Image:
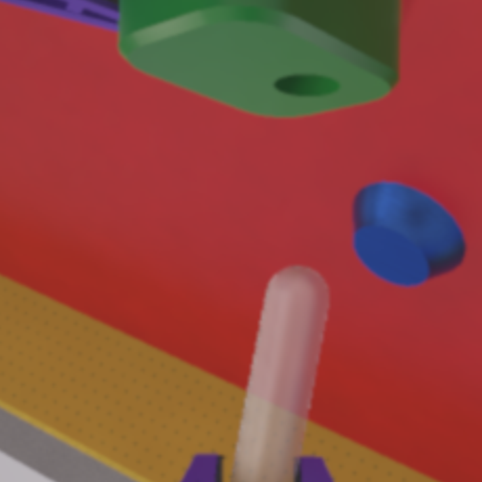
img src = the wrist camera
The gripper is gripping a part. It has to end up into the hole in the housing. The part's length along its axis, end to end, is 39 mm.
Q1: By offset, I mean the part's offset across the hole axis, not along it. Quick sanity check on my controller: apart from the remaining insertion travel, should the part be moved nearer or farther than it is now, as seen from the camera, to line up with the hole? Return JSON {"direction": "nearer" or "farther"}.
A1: {"direction": "farther"}
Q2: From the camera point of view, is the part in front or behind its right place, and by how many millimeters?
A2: In front, 7 mm
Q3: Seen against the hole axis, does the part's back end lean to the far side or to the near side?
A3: Far side
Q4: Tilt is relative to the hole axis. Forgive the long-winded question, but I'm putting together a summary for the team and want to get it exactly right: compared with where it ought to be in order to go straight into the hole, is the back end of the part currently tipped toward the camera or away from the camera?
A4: Away
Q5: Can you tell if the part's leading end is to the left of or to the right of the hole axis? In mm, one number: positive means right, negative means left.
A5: 0
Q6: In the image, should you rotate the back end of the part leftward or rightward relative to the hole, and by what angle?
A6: Rightward, 9°
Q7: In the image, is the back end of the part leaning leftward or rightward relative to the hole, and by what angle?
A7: Leftward, 9°
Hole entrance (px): [306, 85]
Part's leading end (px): [303, 267]
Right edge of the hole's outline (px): [340, 86]
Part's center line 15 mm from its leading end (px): [281, 382]
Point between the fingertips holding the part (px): [258, 469]
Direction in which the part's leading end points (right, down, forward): [0.19, -0.98, 0.02]
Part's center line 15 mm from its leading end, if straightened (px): [300, 384]
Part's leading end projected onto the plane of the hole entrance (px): [308, 67]
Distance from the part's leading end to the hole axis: 7 mm
